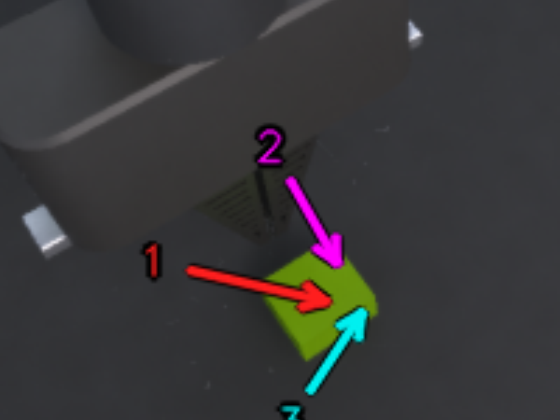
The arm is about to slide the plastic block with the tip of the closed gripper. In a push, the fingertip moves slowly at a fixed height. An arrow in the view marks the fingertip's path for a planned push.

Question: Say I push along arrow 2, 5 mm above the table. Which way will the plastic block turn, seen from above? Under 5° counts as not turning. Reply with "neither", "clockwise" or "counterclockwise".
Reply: clockwise
